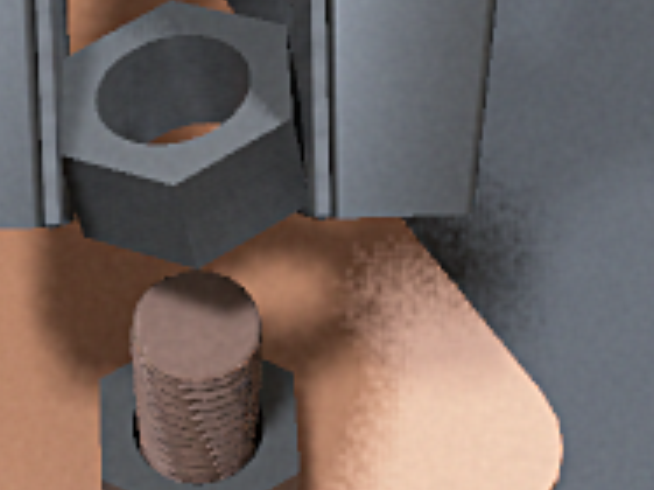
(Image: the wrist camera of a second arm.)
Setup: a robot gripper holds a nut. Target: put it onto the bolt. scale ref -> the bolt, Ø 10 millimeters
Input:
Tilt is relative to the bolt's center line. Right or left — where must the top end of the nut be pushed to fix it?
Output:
It must be pushed to the right.
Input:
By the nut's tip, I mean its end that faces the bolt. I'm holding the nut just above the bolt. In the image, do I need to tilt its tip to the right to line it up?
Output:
No
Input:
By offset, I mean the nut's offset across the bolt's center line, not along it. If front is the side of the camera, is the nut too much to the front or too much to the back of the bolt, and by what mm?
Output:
Too much to the back, 6.0 mm.
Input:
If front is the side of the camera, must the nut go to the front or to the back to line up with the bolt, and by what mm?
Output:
To the front, 6.0 mm.
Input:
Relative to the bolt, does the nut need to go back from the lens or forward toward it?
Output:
Forward toward the lens, 6.0 mm.
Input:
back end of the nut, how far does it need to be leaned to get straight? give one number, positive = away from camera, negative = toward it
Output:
-10°
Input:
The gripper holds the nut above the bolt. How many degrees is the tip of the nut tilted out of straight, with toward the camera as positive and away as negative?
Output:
+10°
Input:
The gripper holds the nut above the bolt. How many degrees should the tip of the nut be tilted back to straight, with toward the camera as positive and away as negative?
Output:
-10°
